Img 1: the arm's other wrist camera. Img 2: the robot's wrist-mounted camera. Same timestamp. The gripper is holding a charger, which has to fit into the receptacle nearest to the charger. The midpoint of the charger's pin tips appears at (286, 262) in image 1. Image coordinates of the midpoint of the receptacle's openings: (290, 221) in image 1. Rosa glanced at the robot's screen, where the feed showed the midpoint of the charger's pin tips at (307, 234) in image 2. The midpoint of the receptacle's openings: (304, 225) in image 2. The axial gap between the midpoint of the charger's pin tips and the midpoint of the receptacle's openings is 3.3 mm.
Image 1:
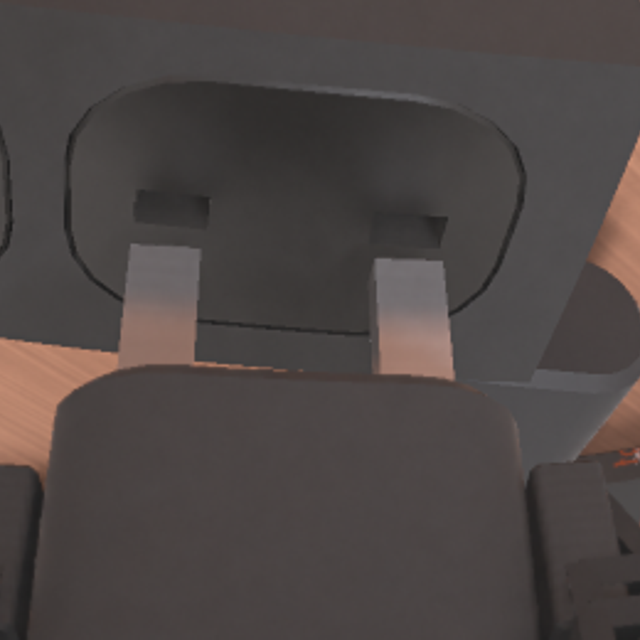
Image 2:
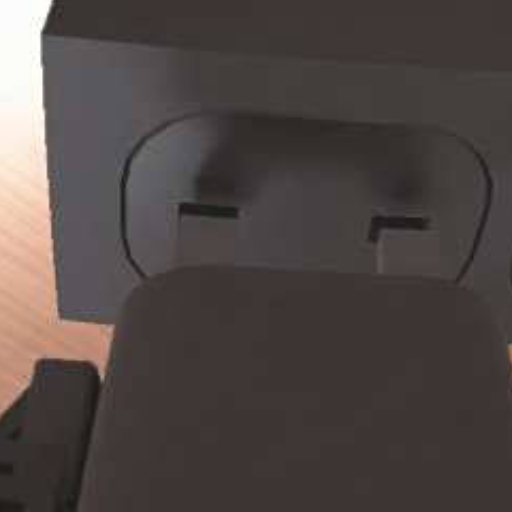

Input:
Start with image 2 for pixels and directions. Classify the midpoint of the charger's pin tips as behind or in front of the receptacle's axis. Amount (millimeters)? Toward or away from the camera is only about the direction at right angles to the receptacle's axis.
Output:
in front, 1.9 mm

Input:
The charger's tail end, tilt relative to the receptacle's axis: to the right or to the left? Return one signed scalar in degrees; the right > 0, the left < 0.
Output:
-1

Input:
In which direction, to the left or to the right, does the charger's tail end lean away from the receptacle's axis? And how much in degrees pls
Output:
left, 1°

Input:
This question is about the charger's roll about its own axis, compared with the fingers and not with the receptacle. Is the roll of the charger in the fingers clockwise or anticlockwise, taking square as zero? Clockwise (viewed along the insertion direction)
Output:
clockwise

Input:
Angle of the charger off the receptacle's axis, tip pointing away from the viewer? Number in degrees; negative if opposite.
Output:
6

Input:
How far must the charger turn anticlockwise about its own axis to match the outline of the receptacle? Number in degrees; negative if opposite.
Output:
-1

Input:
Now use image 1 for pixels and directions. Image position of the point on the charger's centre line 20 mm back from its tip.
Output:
(285, 460)

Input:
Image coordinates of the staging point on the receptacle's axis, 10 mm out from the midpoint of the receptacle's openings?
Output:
(288, 306)

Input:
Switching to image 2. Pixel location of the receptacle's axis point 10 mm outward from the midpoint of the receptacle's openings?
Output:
(306, 291)

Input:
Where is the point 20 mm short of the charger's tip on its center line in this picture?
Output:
(309, 367)

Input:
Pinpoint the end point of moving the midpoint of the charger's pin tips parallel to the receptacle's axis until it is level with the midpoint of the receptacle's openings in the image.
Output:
(307, 213)

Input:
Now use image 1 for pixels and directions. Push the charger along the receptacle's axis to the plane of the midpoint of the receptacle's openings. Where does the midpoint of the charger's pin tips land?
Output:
(286, 235)

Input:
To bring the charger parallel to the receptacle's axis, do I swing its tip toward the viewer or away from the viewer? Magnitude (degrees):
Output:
away, 6°

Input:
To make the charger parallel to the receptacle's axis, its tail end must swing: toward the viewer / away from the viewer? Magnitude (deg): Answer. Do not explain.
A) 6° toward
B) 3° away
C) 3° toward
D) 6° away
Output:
A
